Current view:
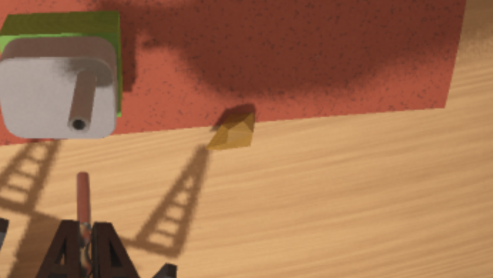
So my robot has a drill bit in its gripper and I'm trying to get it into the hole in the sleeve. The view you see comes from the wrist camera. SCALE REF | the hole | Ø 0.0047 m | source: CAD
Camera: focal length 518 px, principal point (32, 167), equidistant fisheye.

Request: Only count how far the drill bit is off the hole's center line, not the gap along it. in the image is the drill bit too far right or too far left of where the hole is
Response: too far right
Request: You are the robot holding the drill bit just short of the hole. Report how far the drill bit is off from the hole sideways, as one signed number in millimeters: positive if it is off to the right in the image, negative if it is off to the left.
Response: +4 mm
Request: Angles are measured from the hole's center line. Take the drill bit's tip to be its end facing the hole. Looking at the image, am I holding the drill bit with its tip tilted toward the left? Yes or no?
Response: Yes
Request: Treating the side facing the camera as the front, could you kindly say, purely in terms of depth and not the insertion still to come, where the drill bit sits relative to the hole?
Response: Behind it
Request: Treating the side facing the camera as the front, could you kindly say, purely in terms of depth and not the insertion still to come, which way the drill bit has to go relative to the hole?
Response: Toward the front
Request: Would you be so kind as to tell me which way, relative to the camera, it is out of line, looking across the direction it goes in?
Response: Away from the camera
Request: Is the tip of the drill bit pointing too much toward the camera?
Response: No
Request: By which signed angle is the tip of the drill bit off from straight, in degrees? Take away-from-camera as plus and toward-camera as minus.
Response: +5°
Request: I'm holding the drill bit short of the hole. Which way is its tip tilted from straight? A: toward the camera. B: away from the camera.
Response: B
